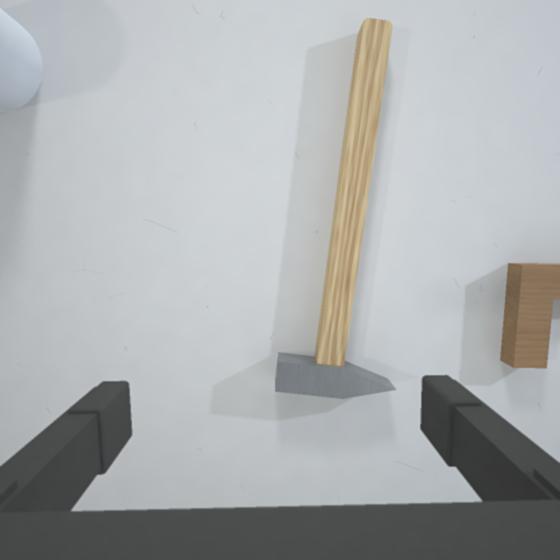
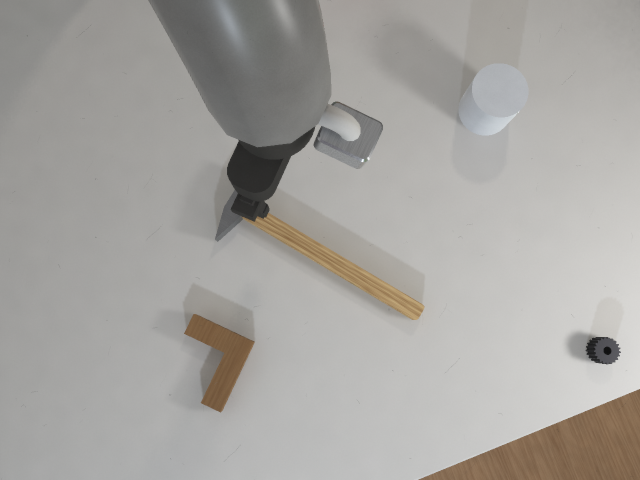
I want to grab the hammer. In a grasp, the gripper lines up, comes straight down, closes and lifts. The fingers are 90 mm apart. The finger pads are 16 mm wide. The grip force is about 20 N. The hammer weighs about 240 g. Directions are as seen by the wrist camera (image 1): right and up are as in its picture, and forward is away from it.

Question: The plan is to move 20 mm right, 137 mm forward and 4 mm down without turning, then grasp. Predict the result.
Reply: It's held firmly, and lifts cleanly.
